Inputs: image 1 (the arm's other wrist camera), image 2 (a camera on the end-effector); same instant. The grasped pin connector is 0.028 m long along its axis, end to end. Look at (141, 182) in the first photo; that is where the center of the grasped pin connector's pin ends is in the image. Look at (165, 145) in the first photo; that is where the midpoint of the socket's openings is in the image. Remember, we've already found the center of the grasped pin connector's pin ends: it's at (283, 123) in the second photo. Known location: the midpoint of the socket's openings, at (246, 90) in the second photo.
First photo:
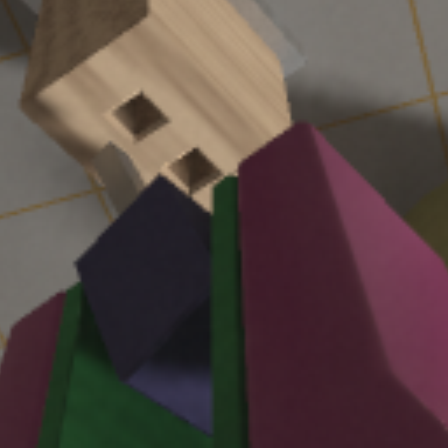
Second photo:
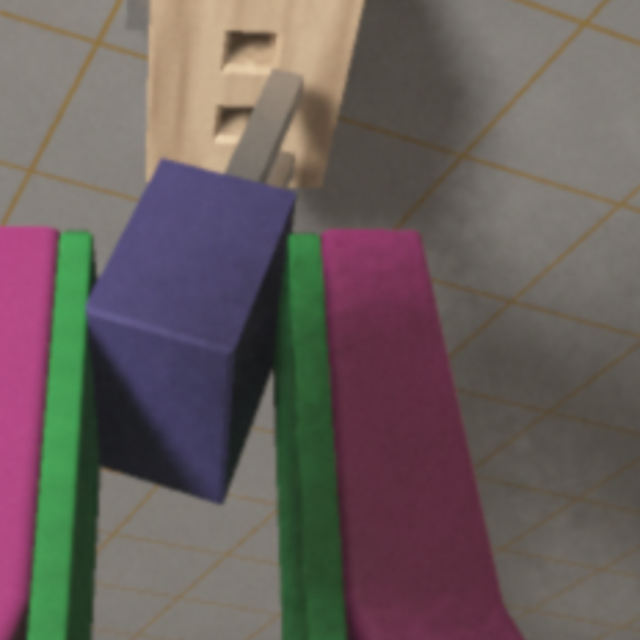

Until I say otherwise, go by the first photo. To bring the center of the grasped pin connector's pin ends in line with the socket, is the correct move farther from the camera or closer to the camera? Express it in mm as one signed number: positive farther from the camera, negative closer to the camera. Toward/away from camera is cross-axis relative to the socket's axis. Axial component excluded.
-1.6

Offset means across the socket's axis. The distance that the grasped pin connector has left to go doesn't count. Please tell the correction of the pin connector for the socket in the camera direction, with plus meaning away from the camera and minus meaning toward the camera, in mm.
-1.6 mm

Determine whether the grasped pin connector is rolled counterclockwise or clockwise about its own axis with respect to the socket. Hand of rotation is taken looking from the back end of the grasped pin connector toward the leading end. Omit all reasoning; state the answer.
counterclockwise

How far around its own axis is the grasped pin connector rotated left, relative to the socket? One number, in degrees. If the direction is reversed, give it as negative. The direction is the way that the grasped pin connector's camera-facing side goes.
3

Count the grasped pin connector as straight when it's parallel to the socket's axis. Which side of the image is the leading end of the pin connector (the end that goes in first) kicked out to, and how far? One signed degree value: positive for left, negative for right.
17°

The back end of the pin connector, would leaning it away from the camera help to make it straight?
Yes

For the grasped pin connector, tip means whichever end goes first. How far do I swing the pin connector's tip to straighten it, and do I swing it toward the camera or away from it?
10°, toward the camera
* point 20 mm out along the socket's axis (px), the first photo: (164, 312)
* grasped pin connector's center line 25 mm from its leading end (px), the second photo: (172, 379)
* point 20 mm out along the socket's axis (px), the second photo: (256, 304)
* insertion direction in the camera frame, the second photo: [0.00, -0.77, 0.64]
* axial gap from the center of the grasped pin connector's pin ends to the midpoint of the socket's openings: 3.3 mm
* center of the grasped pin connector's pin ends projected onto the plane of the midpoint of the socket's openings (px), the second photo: (281, 92)
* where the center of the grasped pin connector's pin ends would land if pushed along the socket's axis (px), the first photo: (141, 159)
